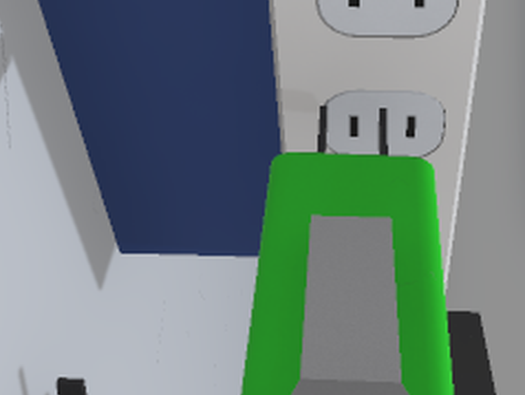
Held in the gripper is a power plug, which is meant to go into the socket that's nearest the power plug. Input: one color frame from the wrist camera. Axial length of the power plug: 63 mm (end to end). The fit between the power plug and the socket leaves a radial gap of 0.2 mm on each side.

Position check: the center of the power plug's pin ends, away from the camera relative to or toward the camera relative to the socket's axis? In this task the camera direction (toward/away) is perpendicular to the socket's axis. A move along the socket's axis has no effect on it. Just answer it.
toward
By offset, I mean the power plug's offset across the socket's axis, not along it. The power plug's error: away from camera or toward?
Toward the camera.
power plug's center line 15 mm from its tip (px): [351, 173]
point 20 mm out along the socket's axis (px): [384, 201]
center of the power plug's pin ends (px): [353, 115]
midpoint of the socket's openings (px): [382, 126]
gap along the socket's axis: 1.9 mm
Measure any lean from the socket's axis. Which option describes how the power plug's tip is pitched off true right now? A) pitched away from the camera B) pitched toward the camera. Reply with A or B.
B
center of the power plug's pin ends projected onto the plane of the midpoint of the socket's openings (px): [353, 108]
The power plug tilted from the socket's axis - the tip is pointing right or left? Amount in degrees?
right, 1°
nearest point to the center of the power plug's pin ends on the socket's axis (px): [382, 133]
